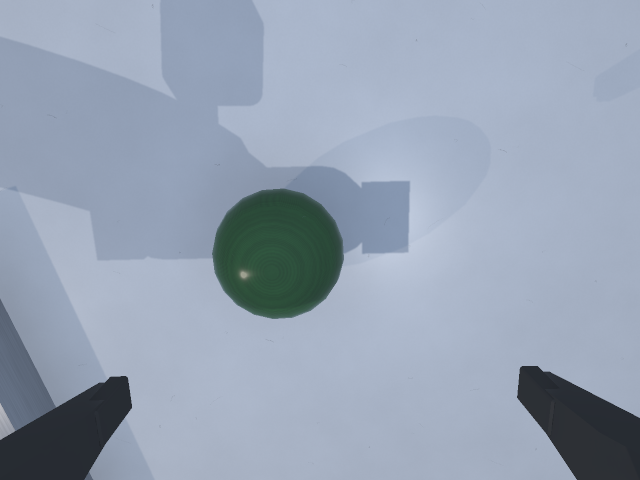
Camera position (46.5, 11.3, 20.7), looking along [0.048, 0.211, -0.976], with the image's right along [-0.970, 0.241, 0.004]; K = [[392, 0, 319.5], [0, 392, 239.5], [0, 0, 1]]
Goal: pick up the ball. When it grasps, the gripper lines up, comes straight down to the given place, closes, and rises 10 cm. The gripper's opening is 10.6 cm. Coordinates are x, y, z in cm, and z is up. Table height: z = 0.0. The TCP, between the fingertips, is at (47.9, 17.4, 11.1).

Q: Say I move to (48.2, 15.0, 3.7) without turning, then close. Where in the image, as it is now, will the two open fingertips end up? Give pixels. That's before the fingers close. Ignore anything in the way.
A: (182, 247) and (421, 241)

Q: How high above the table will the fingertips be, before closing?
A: 3.7 cm

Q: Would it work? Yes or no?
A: Yes

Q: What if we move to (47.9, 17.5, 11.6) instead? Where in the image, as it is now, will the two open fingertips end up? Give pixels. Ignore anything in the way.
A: (123, 406) and (527, 396)

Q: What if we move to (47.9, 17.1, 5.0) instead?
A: (195, 301) and (445, 295)
